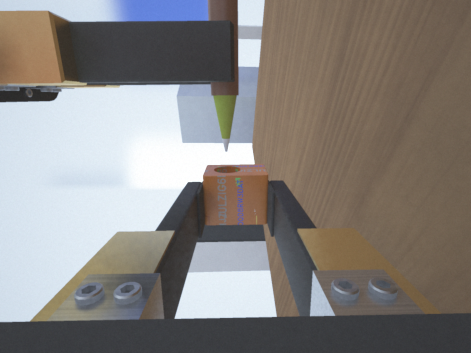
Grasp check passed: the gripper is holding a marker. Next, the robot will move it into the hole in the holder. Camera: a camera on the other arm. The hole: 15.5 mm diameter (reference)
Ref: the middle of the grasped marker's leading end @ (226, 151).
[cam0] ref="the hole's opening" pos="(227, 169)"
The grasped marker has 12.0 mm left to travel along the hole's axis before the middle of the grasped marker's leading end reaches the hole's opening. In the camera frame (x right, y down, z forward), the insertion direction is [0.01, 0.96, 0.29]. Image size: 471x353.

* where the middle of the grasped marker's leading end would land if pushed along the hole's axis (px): (226, 173)

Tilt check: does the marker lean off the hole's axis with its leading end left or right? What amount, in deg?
0 deg
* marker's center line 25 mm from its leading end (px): (225, 103)

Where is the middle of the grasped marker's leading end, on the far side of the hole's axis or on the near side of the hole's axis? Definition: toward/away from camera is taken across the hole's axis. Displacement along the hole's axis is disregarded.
near side
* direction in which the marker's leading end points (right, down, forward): [0.01, 0.96, 0.29]
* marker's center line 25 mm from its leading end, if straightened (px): (225, 103)
